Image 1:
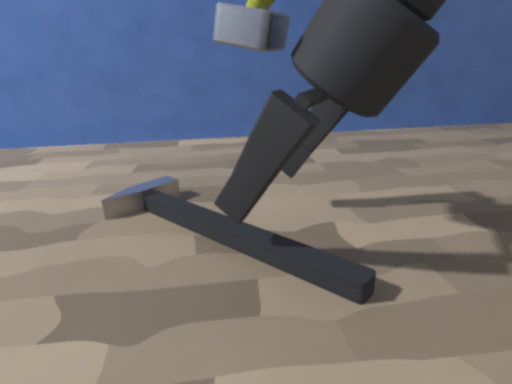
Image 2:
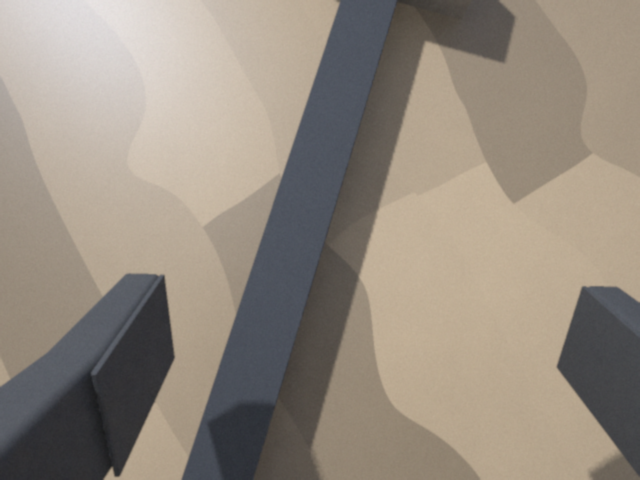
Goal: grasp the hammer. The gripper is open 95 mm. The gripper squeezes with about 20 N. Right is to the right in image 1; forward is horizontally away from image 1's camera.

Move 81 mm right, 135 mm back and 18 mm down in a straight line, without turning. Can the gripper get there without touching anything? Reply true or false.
true
